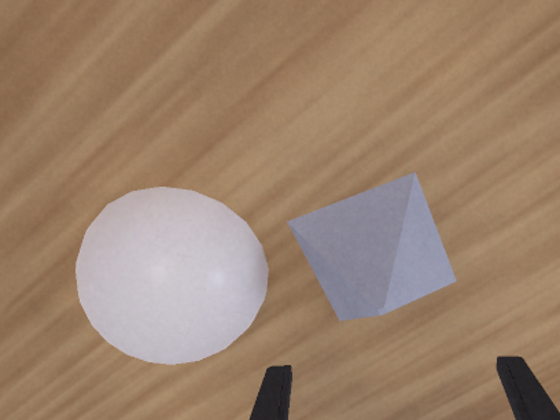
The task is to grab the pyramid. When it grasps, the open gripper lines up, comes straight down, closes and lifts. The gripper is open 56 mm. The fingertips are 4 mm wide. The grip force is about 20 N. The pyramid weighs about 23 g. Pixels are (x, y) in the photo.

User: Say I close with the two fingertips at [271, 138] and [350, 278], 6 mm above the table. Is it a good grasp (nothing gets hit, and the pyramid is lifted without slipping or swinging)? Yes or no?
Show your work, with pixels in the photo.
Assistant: Way in: a finger hits the pyramid at [358, 306].
Answer: No
